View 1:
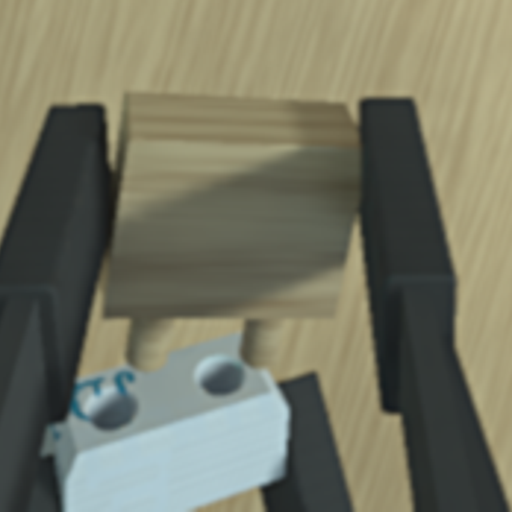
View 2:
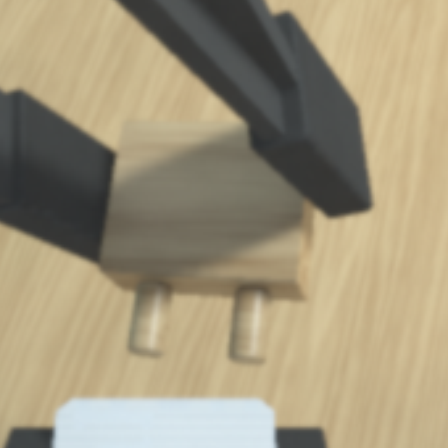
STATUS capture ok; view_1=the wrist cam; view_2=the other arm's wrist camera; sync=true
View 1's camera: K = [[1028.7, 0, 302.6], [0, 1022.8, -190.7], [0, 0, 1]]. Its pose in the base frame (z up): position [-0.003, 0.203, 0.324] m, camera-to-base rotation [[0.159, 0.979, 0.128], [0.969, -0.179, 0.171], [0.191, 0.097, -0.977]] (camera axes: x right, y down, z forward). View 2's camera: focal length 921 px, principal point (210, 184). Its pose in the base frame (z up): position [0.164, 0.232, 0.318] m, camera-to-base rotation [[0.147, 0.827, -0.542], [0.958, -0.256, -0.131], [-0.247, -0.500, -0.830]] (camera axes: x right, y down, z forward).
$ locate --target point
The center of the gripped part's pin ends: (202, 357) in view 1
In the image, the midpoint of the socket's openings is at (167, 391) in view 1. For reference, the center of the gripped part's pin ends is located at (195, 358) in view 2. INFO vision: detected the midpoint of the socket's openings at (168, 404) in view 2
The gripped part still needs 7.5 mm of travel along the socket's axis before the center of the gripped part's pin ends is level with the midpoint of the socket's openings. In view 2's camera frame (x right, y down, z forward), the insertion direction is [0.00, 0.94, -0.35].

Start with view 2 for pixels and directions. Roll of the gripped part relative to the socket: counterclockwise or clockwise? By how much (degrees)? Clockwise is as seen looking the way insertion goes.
13 deg clockwise
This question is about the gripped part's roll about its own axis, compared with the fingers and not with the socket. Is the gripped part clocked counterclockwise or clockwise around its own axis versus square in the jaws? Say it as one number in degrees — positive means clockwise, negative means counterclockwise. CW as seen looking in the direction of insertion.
-11
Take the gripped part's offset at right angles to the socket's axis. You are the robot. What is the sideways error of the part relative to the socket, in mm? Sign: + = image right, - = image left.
+4.7 mm
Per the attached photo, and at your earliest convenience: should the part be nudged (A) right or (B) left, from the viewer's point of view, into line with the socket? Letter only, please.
B
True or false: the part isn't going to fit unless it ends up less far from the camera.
False
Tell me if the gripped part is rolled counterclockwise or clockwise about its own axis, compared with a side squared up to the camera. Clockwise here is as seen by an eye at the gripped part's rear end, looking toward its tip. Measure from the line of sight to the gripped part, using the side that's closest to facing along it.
Clockwise
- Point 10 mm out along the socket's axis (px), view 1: (169, 340)
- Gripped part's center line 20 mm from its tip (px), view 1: (222, 249)
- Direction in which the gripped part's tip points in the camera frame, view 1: [-0.17, 0.96, 0.22]
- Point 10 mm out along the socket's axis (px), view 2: (169, 347)
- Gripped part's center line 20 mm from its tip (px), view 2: (208, 249)
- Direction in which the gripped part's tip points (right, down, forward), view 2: [-0.11, 0.93, -0.34]
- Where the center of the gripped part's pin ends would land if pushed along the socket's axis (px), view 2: (195, 402)
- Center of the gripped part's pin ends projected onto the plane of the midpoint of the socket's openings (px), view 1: (200, 395)
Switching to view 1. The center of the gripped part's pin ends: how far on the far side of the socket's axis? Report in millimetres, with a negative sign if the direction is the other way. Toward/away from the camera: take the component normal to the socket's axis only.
-0.8
